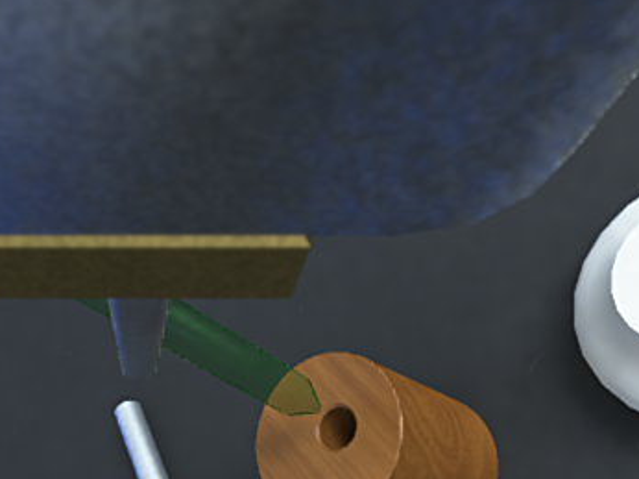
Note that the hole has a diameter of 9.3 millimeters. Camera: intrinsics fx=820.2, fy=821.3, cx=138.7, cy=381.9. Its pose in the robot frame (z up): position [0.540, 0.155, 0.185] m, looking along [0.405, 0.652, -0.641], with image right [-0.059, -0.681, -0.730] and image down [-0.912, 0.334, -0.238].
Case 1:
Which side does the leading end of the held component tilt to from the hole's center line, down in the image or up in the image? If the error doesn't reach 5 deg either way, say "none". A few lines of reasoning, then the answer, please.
Leading end at (317, 408)
30 mm back along its center line: (222, 353)
If it were straight, that would be at (220, 372)
The difference has a component of 19.1 px up in the image
At about 5.46 px/mm, that's 19.1 / 5.46 = 3.5 mm
Its rear end leans asin(3.5 / 30) = 7° that way, so its leading end points down in the image
Final answer: Down
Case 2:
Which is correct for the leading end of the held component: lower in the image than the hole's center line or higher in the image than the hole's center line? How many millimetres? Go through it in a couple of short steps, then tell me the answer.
Leading end at (317, 408), hole at (335, 427)
Gap along the axis ≈ 6.6 mm
Pushed straight in, it lands at (335, 415)
Its miss has a component of 11.4 px up in the image
Scale that way ≈ 4.75 px/mm
Offset = 11.4 / 4.75 = 2.4 mm
Final answer: Higher, 2.4 mm
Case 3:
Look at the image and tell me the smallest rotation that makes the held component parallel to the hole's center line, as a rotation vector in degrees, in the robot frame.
[-1, -7, 0]
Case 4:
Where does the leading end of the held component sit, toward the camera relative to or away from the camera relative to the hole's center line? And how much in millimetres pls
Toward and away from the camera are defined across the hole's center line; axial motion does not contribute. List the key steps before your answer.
Leading end at (317, 408), hole at (335, 427)
Gap along the axis ≈ 6.6 mm
Pushed straight in, it lands at (335, 415)
Its miss has a component of 4.4 px away from the camera
Scale that way ≈ 3.92 px/mm
Offset = 4.4 / 3.92 = 1.1 mm
Final answer: Away, 1.1 mm
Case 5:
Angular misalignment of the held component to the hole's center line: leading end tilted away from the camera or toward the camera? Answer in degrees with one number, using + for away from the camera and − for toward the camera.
-3
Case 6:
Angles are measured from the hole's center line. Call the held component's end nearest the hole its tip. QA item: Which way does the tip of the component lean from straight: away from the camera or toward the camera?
The tip leans 3° toward the camera.
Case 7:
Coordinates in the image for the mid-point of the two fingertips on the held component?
(139, 312)
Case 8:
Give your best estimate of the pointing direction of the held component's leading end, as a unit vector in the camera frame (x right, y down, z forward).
[0.71, 0.36, 0.60]
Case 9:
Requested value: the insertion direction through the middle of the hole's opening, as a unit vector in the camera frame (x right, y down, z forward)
[0.73, 0.24, 0.64]
